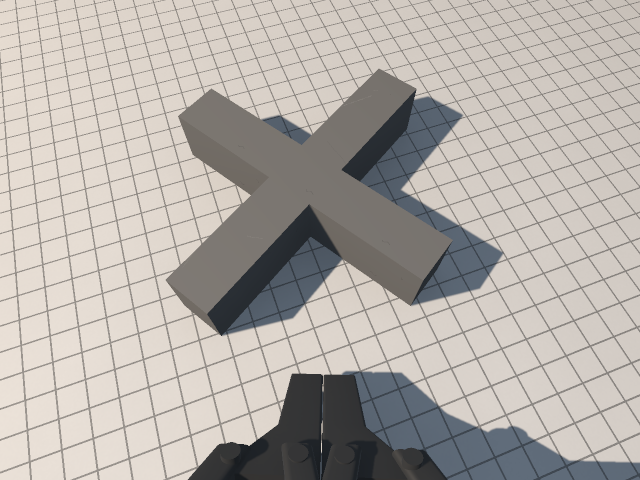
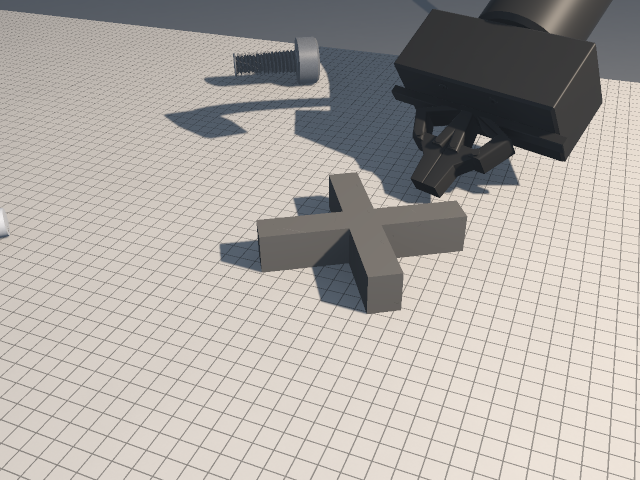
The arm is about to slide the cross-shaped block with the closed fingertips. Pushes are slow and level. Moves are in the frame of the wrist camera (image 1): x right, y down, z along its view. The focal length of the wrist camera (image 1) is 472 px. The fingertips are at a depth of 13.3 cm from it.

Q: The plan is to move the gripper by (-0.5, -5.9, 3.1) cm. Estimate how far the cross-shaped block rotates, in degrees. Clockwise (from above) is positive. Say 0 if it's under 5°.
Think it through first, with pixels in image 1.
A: The push goes from (322, 390) to (307, 193).
In image 1, it goes mostly up.
The center of mass is at (306, 192).
The push's line passes through the center of mass.
Pushing up, through the center of mass, slides it with almost no turn.
Answer: 0

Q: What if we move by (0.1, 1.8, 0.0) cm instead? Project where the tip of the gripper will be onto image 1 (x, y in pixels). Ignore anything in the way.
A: (326, 453)

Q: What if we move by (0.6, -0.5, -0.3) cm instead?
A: (343, 375)

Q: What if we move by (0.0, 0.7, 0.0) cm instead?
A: (322, 415)
